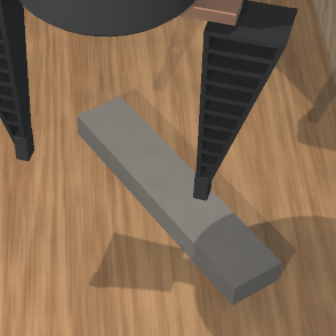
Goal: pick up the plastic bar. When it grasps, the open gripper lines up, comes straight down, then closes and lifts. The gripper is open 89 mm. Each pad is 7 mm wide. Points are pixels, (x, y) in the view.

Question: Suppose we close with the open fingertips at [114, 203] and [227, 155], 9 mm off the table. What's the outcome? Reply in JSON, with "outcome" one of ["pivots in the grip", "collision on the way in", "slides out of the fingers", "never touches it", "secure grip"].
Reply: {"outcome": "secure grip"}
